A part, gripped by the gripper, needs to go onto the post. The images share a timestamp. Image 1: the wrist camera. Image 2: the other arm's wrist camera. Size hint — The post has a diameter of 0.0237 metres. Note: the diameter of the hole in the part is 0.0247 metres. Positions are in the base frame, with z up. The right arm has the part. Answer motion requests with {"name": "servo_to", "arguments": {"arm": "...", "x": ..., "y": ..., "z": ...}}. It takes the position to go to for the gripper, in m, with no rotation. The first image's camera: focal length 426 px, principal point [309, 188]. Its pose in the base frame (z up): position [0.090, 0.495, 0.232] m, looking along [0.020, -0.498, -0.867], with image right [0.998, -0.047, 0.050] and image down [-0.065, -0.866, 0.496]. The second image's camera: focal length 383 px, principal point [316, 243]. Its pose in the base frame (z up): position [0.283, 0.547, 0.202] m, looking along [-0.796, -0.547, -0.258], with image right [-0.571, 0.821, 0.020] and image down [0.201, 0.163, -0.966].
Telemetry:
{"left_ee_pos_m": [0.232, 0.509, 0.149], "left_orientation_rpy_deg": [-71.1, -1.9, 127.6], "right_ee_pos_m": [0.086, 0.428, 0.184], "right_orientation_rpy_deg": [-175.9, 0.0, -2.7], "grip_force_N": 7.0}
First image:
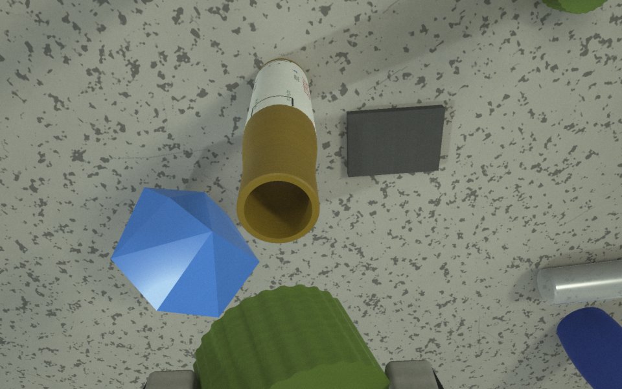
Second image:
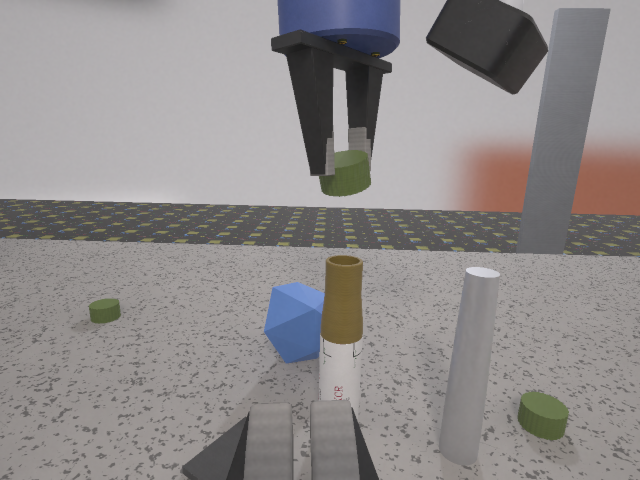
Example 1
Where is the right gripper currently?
[0.086, 0.428, 0.184]
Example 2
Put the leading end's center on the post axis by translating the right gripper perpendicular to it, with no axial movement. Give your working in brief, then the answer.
Now at [0.086, 0.428, 0.184]
Move by [0.000, 0.001, 0.000]
x: 0.086 + 0.000 = 0.086
y: 0.428 + 0.001 = 0.429
z: 0.184 + 0.000 = 0.184
Answer: {"name": "servo_to", "arguments": {"arm": "right", "x": 0.086, "y": 0.429, "z": 0.184}}
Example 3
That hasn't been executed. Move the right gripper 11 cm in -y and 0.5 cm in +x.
{"name": "servo_to", "arguments": {"arm": "right", "x": 0.091, "y": 0.318, "z": 0.184}}
